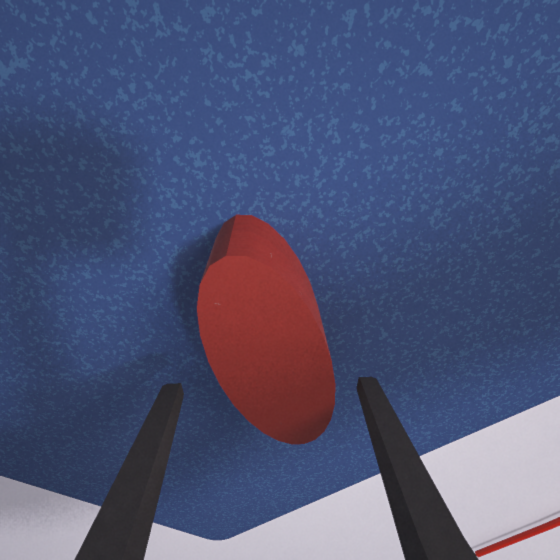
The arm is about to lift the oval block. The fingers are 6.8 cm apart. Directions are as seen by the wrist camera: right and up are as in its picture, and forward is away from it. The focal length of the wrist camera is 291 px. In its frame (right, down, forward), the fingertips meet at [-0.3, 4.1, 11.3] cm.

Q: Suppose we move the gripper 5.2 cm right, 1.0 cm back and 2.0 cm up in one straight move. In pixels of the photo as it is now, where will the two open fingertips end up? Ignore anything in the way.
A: [322, 342] and [509, 337]

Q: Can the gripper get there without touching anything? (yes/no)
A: no

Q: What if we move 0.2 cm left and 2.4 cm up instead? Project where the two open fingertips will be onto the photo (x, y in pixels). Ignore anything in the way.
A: [176, 326] and [351, 322]

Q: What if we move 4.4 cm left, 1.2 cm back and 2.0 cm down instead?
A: [42, 460] and [242, 451]

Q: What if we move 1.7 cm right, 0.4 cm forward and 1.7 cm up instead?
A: [229, 342] and [397, 337]
